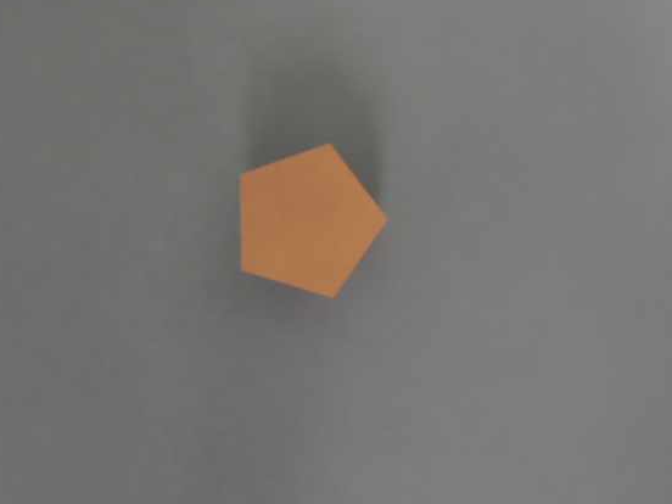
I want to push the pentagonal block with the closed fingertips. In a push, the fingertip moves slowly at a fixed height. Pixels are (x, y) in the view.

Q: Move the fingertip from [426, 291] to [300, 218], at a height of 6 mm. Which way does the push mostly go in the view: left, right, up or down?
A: left

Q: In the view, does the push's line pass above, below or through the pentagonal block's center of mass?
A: Through it

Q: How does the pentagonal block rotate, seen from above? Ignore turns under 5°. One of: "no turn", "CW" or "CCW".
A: no turn
